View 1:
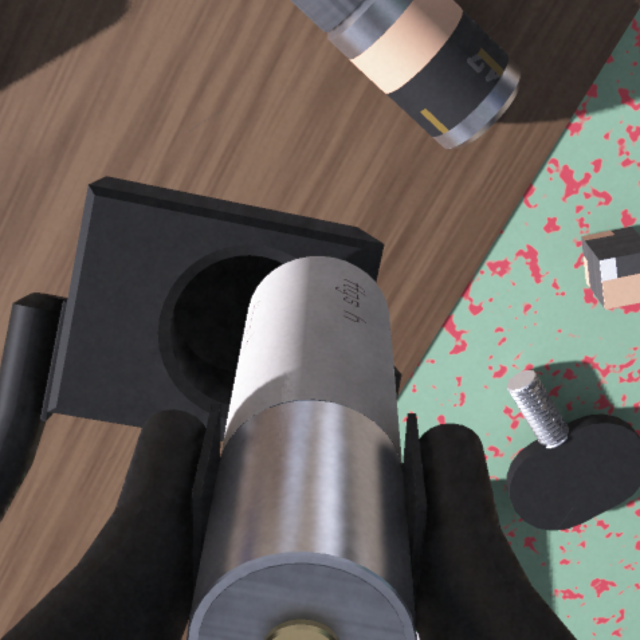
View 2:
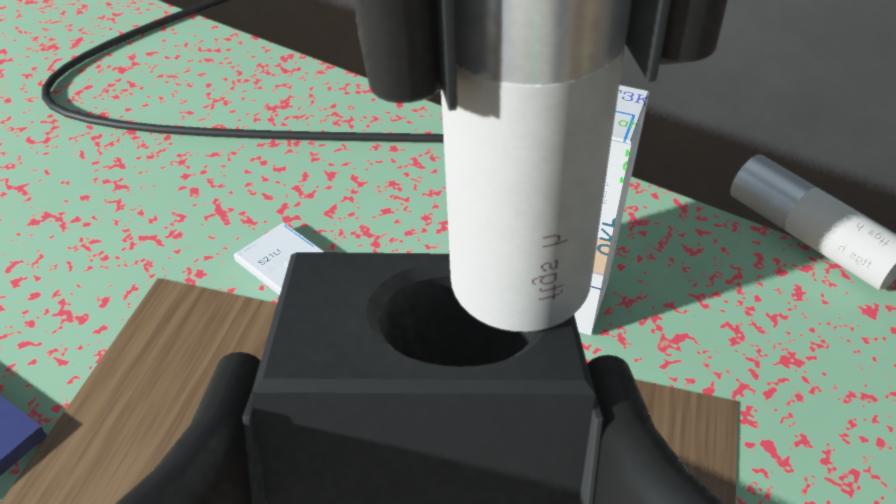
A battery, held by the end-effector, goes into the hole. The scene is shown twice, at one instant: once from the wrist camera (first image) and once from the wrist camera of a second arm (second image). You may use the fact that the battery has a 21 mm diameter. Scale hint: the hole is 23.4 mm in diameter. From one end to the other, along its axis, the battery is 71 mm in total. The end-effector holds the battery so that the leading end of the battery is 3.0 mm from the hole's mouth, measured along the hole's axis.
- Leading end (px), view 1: [318, 320]
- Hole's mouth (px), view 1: [248, 334]
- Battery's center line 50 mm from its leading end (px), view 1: [308, 519]
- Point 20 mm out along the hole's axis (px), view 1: [254, 361]
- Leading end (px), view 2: [520, 277]
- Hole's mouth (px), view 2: [457, 309]
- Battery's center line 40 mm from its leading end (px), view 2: [531, 49]
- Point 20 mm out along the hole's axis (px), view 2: [461, 187]
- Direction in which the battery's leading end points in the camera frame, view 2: [0.04, 0.67, 0.74]
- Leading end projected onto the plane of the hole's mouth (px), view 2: [519, 293]
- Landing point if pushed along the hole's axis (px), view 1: [316, 317]
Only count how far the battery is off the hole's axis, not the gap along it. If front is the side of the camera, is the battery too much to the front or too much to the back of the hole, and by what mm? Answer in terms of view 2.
Too much to the back, 5.2 mm.
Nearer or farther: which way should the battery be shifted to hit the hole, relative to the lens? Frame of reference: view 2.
Nearer
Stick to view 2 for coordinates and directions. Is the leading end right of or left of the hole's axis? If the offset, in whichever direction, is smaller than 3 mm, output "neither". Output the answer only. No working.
Right
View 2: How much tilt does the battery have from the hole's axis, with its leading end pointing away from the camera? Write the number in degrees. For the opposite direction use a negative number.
17
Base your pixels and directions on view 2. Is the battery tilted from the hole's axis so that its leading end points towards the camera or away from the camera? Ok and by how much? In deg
Away, 17°
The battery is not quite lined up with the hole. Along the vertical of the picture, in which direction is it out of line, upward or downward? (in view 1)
Upward
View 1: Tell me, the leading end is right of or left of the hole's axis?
Right
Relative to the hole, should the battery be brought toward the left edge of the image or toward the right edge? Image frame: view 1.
It should be brought toward the left edge.
